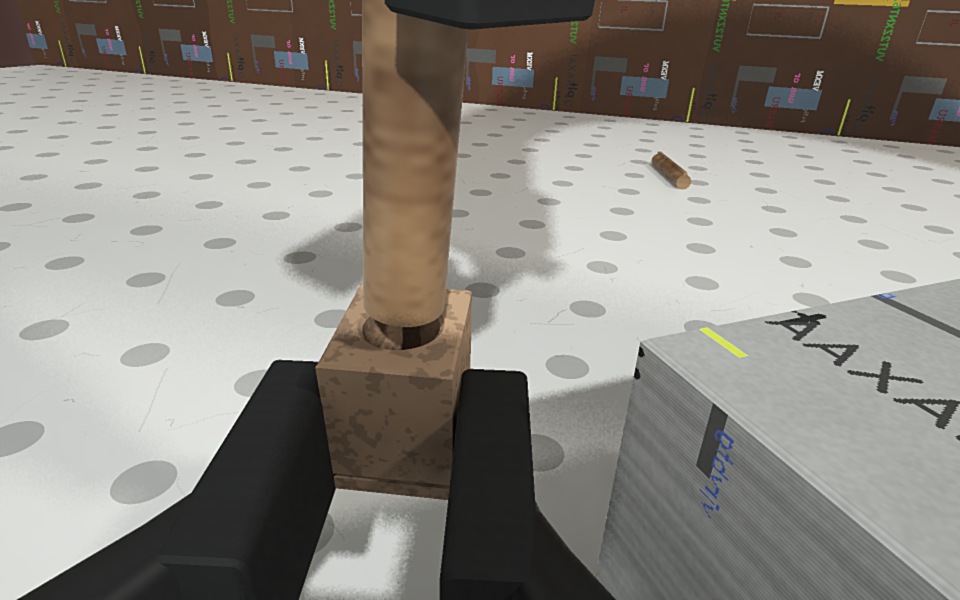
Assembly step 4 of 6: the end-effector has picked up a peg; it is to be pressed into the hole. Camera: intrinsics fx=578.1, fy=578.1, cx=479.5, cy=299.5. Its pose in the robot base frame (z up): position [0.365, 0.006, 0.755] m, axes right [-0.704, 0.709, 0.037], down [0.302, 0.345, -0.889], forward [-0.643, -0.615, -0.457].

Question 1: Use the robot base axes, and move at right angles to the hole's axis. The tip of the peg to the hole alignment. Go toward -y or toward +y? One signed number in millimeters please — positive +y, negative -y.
-2.9

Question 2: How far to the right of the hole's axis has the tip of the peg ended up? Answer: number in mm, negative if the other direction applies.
+0.6

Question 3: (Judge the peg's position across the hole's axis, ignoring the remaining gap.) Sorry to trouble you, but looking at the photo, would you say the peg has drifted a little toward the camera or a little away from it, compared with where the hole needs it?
toward

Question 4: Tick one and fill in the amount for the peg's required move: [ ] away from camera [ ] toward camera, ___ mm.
Away from camera, 3.2 mm
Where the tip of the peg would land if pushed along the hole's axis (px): [406, 337]

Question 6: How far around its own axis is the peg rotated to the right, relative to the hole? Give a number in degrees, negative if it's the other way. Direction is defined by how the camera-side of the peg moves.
0
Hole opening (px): [401, 323]

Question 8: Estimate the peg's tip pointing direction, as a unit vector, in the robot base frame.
[-0.02, -0.12, -0.99]
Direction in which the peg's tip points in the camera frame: [-0.11, 0.83, 0.54]

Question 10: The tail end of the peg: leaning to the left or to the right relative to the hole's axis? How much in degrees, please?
5° right

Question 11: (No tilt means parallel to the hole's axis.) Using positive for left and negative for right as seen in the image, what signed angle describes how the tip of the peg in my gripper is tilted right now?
5°

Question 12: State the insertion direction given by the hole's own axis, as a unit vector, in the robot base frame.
[-0.08, -0.06, -1.00]
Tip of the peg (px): [404, 303]

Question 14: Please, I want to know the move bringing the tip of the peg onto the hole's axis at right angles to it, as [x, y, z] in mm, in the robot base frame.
[-1.5, -2.9, 0.3]
